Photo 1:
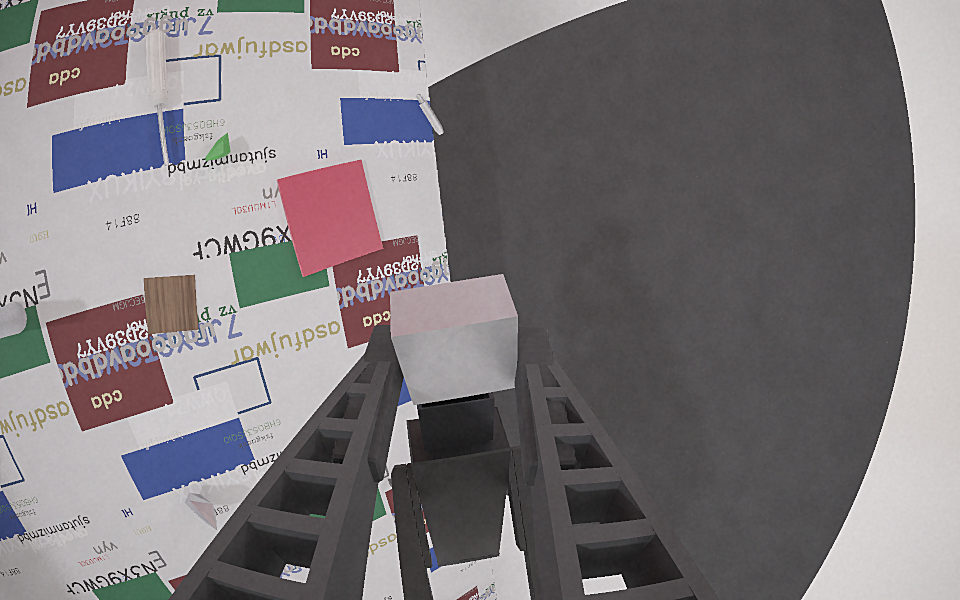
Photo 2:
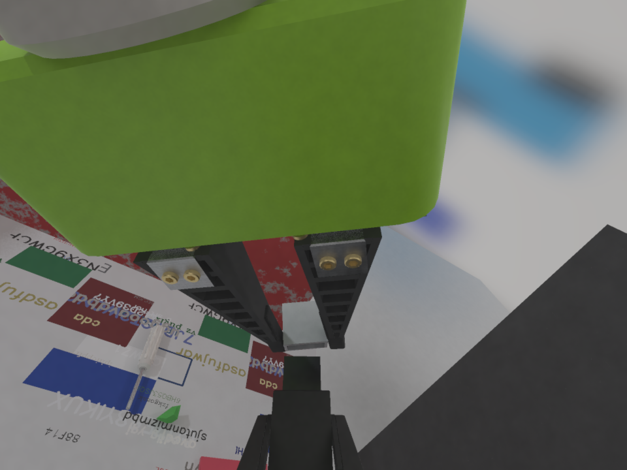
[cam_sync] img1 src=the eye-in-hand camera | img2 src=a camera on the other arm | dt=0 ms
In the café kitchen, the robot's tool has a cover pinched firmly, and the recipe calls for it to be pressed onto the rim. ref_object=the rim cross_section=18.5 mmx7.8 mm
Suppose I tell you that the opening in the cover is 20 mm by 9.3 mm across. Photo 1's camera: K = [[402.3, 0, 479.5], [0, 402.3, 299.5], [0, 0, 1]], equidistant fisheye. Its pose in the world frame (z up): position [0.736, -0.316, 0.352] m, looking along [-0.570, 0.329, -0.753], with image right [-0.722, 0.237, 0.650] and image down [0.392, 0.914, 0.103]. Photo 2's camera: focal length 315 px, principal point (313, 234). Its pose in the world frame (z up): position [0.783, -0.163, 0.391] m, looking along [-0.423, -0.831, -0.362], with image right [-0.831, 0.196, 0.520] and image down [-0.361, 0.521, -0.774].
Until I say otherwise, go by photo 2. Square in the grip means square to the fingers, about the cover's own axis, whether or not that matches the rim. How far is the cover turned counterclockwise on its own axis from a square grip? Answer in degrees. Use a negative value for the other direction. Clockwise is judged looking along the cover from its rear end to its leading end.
10
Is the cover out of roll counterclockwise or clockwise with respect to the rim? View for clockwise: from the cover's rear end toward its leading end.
Clockwise
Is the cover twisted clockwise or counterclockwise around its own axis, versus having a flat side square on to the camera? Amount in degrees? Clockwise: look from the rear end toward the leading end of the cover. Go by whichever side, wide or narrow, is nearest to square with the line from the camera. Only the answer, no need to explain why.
0 deg
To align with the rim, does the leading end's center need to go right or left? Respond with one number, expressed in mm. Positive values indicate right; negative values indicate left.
-2
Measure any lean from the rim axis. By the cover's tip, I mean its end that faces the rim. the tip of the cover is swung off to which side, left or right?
right
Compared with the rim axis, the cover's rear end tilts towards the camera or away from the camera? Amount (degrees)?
7 deg towards
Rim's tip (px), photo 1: (453, 392)
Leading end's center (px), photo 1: (461, 375)
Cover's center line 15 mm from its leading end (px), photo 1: (454, 331)
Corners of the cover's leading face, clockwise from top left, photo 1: (410, 362), (504, 347), (516, 388), (413, 405)
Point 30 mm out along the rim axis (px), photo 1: (447, 287)
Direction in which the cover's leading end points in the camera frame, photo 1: [0.06, 0.73, 0.68]
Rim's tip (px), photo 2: (302, 358)
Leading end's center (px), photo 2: (306, 346)
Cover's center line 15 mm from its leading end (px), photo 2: (304, 319)
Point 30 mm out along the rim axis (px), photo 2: (303, 306)
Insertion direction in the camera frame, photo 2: [0.01, 0.75, -0.66]
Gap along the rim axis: 6 mm
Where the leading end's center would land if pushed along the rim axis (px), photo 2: (305, 358)
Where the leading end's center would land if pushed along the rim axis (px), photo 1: (462, 393)
